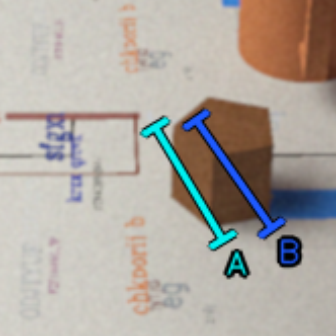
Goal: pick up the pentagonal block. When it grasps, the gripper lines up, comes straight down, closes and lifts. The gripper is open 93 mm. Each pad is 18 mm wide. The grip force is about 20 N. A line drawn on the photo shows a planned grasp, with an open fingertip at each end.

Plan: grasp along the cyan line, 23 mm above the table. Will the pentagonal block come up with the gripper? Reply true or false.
false
